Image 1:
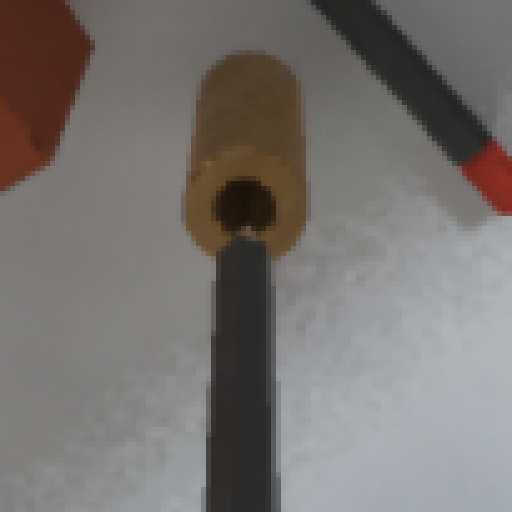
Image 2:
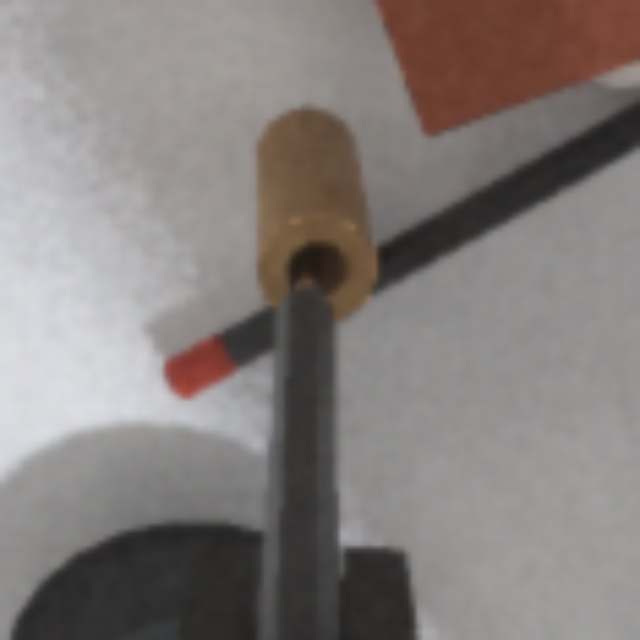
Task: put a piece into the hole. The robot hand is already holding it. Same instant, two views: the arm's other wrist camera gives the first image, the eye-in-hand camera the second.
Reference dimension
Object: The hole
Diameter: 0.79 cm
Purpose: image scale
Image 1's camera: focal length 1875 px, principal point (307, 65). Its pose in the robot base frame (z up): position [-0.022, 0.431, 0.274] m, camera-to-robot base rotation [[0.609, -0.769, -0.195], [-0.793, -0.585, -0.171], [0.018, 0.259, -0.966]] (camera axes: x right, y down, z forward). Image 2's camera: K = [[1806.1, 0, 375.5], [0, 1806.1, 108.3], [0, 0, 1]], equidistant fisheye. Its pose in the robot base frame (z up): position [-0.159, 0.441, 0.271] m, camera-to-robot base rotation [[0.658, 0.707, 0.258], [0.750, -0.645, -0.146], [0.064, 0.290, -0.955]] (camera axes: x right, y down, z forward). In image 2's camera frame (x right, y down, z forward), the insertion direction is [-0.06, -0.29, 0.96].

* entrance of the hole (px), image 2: (317, 271)
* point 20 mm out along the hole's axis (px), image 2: (323, 332)
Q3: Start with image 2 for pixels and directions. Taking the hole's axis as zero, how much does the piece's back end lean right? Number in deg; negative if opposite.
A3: -2
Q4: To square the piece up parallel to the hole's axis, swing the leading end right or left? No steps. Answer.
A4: left
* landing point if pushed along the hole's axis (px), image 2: (305, 270)
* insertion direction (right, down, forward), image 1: [-0.02, -0.26, 0.97]
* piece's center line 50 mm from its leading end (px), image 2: (302, 458)
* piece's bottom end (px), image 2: (306, 278)
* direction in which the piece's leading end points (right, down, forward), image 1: [-0.03, -0.29, 0.96]
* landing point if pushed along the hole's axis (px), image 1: (245, 221)
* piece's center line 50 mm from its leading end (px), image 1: (243, 417)
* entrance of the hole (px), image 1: (245, 209)
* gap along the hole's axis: 3.0 mm
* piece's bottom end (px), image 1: (245, 229)
